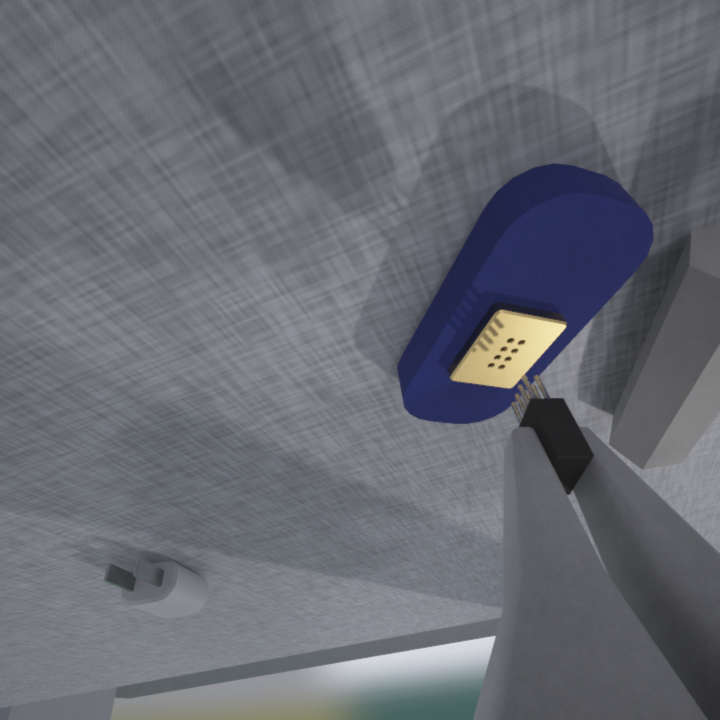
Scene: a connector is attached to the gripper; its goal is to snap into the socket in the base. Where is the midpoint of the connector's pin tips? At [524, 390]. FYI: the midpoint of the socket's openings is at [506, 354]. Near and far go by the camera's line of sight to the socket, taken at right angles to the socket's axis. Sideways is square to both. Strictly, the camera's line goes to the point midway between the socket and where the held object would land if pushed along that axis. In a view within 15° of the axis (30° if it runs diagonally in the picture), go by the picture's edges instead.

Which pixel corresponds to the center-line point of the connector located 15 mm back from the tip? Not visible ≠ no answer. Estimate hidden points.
[552, 451]
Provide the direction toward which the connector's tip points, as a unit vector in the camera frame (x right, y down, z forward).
[-0.05, -0.66, 0.75]
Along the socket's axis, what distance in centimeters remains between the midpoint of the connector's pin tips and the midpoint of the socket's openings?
0.7 cm
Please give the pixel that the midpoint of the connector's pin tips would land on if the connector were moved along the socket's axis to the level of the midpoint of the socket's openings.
[514, 364]
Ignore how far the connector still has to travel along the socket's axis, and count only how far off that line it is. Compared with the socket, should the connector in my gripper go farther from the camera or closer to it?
It should go closer to the camera.
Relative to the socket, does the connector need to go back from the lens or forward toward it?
Forward toward the lens, 4 mm.
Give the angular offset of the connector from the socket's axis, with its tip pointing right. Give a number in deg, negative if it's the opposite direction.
-2
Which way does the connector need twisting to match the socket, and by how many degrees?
Clockwise, 14°
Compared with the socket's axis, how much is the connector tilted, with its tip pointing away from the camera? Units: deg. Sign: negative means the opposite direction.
8
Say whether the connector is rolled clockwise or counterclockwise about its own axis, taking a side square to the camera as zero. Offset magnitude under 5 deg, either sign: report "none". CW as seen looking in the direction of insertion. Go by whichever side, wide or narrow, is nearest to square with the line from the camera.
clockwise
